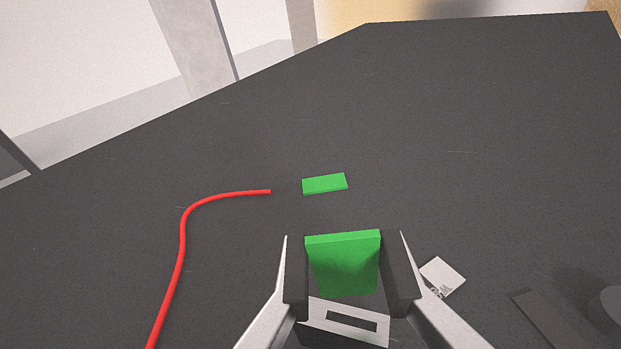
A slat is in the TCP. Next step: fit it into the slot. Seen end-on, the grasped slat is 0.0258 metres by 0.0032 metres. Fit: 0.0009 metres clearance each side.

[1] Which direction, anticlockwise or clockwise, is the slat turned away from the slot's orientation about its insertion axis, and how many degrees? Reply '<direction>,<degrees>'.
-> anticlockwise,18
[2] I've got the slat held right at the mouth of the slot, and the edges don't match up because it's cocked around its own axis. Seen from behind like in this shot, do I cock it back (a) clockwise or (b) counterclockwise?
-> a
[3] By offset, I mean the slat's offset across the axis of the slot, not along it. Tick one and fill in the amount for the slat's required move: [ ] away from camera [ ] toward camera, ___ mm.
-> Toward camera, 1 mm
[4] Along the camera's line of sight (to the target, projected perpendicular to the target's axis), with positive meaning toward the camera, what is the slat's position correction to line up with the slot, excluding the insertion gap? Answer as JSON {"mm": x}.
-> {"mm": 1}
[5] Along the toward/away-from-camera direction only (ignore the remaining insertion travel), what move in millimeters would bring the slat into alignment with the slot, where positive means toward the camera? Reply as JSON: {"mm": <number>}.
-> {"mm": 1}
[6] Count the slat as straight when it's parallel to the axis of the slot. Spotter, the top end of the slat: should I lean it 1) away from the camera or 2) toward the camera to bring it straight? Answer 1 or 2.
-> 1
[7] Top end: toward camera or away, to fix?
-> away
